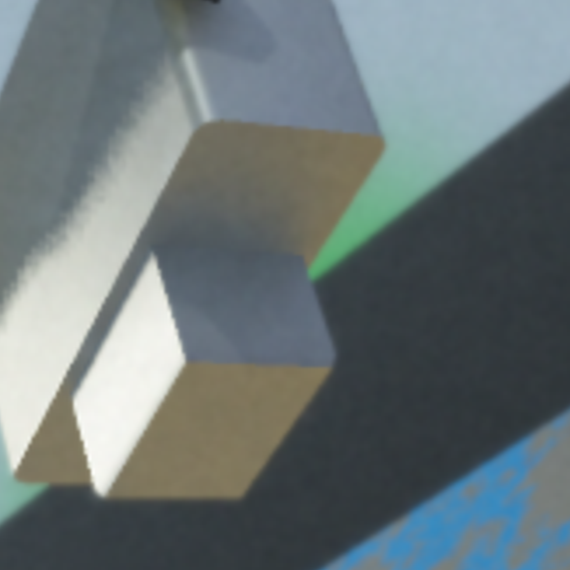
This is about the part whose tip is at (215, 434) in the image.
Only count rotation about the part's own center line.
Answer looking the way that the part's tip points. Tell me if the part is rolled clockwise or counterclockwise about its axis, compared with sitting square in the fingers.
Counterclockwise
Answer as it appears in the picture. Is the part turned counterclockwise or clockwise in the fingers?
Clockwise
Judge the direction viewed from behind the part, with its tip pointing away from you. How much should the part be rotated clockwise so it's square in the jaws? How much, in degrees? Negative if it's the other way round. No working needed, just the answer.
12
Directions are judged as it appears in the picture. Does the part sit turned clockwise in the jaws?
Yes
